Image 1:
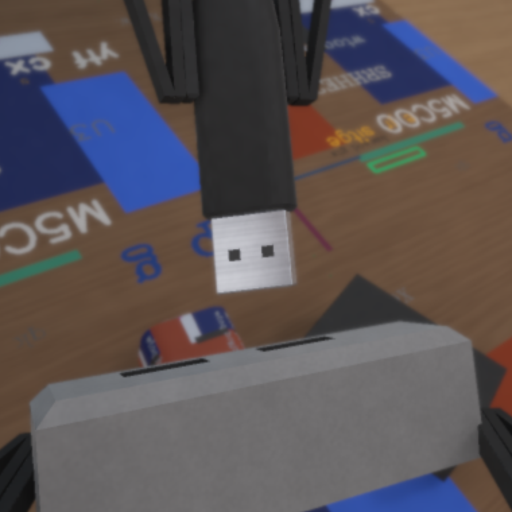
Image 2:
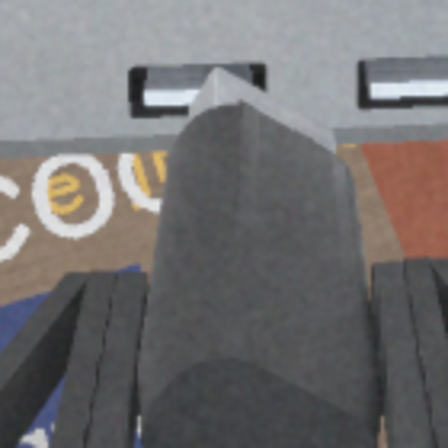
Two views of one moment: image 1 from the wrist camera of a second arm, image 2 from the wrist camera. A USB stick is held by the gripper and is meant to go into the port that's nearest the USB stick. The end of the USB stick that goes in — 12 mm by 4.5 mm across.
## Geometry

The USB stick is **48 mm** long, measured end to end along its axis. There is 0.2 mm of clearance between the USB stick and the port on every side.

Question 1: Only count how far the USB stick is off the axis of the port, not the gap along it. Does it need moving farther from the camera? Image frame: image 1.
Yes.
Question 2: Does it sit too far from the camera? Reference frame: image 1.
No.
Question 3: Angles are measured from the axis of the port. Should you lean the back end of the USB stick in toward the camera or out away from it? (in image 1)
toward
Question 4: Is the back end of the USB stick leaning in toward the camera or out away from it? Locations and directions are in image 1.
away
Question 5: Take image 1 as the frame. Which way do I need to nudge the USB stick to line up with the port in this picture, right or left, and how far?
Right, 5.1 mm
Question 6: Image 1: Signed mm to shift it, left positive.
-5.1 mm
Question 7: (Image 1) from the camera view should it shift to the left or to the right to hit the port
to the right
